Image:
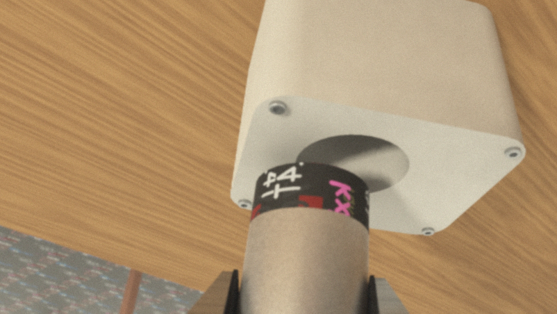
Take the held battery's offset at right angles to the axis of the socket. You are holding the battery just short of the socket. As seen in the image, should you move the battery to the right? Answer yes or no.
Yes
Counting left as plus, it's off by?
12 mm
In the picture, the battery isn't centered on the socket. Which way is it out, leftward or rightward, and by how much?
Leftward, 12 mm
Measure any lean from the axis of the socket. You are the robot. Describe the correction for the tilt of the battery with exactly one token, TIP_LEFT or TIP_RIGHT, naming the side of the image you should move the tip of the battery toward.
TIP_LEFT
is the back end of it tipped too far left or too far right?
left
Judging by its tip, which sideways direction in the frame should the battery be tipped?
Left
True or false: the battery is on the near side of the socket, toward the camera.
True
